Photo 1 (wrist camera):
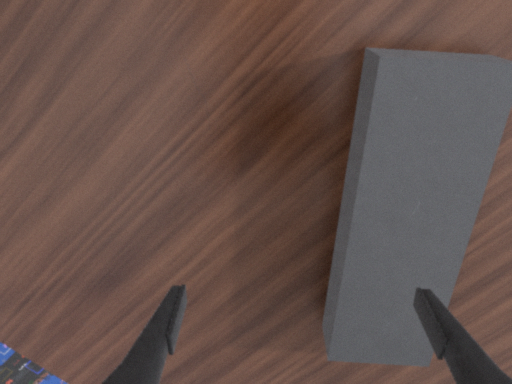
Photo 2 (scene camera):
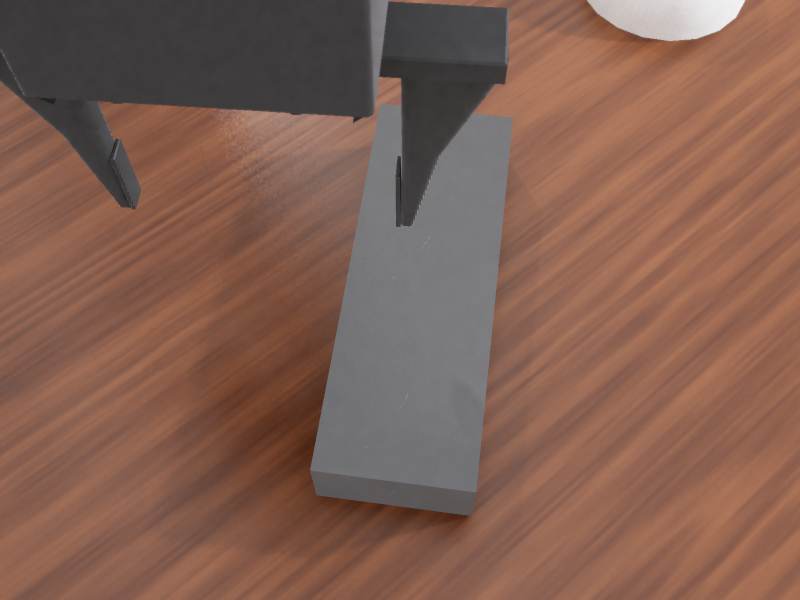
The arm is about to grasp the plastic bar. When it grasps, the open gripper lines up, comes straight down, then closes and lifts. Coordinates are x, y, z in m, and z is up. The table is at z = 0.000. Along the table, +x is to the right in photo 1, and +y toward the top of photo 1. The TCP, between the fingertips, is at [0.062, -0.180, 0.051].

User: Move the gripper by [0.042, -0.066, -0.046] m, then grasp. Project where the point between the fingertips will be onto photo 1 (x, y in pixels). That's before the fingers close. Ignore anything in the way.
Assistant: [379, 345]

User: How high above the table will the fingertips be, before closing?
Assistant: 0.006 m

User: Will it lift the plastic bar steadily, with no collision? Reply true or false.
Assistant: false

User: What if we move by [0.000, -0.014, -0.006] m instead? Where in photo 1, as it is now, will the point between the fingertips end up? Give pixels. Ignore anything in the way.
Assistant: [296, 314]
